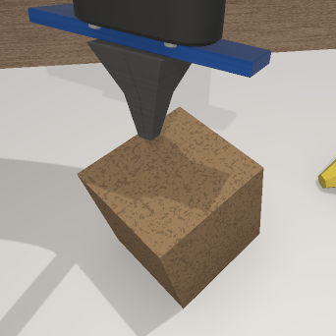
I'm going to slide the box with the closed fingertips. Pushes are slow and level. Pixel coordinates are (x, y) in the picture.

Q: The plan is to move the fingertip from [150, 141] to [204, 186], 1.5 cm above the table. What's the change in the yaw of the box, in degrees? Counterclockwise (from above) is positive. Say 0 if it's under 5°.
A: -25
